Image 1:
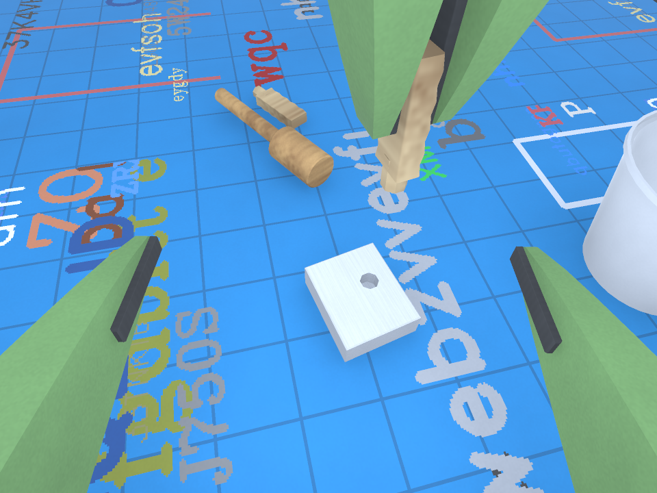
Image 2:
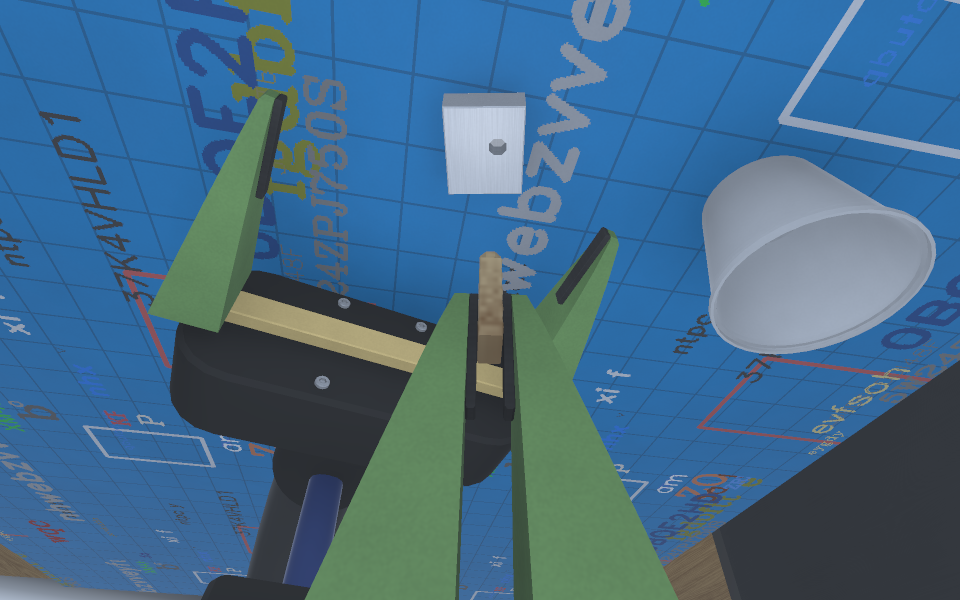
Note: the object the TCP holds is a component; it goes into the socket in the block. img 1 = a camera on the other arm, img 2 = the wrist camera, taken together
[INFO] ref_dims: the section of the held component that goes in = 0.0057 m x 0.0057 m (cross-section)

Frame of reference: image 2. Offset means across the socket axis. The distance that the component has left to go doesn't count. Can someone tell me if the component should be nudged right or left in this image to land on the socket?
It should be nudged right.

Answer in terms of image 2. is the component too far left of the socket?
yes

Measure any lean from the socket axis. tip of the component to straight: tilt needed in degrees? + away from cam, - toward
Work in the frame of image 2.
-2.7°

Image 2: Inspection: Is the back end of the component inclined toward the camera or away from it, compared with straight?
The back end is inclined 2.7° toward the camera.

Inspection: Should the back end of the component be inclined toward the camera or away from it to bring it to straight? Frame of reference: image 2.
The back end should be inclined 2.7° away from the camera.

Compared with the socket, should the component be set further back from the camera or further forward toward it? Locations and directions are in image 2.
Further forward

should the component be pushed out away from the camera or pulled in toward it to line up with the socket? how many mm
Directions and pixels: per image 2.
pulled in toward the camera, 4.9 mm
